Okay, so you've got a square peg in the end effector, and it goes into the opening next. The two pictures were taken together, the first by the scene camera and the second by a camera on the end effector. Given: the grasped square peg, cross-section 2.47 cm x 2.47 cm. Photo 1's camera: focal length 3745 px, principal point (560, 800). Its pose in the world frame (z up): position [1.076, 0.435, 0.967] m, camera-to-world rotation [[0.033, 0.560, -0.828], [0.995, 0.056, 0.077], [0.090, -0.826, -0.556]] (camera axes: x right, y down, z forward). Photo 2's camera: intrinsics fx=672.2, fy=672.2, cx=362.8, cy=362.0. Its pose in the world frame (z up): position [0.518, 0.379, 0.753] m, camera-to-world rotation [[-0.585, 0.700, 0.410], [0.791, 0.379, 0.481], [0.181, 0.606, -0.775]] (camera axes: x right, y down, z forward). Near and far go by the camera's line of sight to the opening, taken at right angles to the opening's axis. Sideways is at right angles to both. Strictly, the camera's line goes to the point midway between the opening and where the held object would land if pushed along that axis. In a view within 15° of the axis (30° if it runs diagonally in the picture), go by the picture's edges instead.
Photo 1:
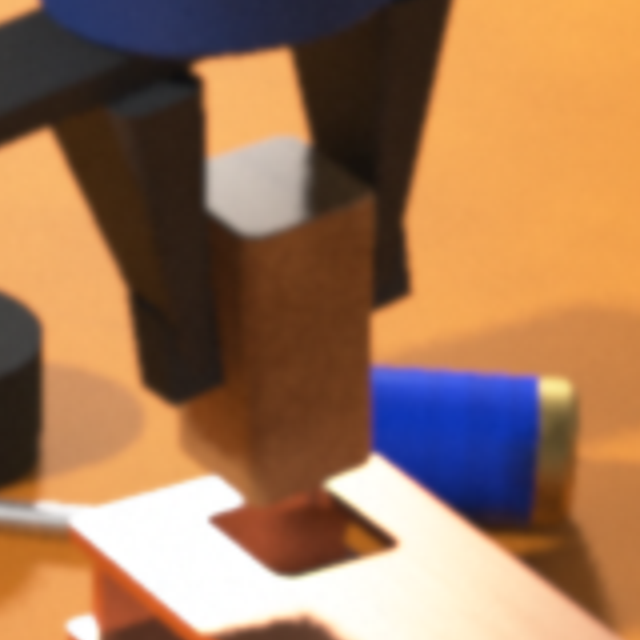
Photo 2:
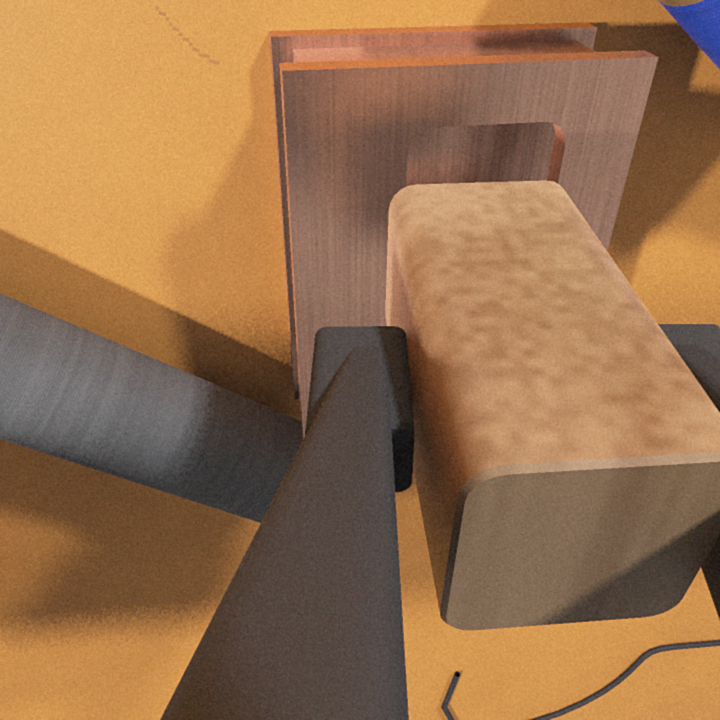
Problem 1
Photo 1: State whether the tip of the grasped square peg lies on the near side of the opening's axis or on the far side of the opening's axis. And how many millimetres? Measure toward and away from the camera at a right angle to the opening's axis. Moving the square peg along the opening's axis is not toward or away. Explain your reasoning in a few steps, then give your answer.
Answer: Photo 1: leading end at (275, 454), opening at (302, 531)
Photo 2: leading end at (470, 260), opening at (481, 203)
Let g be the gap along the axis, d the offset away from photo 1's camera, and s the offset to the right in photo 1
s ≈ -5.3 mm
In photo 1 it looks 12.1 mm out along the axis: 0.87 g + 0.5 d = 12.1
In photo 2 it looks -6.0 mm across the axis (right is positive): 0.97 d + 0.26 s = -6.0
Solving: g = 16.6 mm, d = -4.8 mm
Answer: near side, 4.8 mm
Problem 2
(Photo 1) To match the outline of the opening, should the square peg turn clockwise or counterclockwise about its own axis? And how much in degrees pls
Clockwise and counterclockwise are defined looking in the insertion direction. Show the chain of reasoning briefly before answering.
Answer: Across its leading end, its midline runs from (214, 478) to (334, 431)
Matched to the opening, that would run from (214, 477) to (334, 431)
So it's rolled about 1° counterclockwise
Answer: clockwise, 1 degree
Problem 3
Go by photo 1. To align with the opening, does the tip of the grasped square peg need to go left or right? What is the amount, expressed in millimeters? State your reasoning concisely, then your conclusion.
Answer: Leading end at (275, 454), opening at (302, 531)
Gap along the axis ≈ 16.8 mm
Pushed straight in, it lands at (270, 543)
Its miss has a component of 31.9 px left
Scale that way ≈ 6.05 px/mm
Offset = 31.9 / 6.05 = 5.3 mm
Answer: right, 5.3 mm
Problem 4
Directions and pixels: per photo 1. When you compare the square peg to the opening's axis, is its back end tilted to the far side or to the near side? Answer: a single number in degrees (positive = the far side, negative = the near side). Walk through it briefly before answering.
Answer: If it were straight, the square peg would be seen about 61° from end-on
It's seen about 56° from end-on
Its back end leans 61 - 56 = 5° to the near side, so its leading end points to the far side
Answer: -5
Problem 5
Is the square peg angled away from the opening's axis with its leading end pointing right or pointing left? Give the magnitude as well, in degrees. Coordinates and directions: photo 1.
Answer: right, 3 degrees
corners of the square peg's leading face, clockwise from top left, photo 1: (174, 444), (293, 399), (376, 464), (256, 512)
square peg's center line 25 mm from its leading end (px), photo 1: (272, 323)
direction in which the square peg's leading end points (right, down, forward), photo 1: [-0.03, 0.78, 0.63]
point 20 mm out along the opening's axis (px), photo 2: (525, 262)
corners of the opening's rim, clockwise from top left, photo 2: (408, 128), (570, 120), (541, 266), (400, 277)
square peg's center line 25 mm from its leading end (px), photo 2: (514, 371)
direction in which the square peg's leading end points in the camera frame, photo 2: [-0.08, -0.64, 0.76]
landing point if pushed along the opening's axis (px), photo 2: (439, 210)
